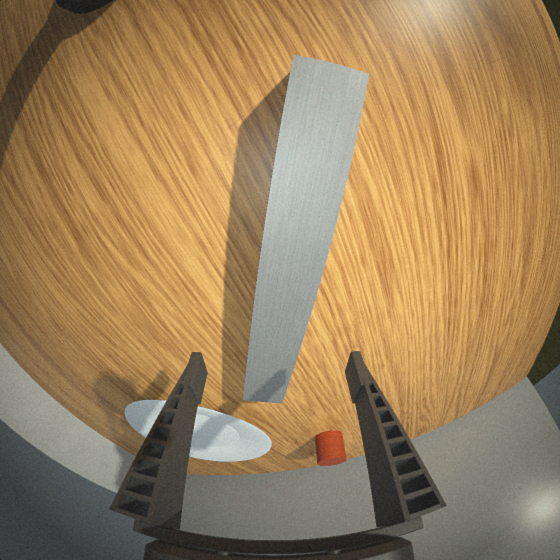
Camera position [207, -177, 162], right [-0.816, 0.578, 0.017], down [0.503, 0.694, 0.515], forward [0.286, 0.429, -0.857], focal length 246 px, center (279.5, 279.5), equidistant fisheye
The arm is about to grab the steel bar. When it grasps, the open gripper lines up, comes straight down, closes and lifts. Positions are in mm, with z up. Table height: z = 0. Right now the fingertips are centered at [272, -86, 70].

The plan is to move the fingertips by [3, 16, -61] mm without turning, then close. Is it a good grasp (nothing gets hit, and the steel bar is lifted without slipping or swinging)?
No.
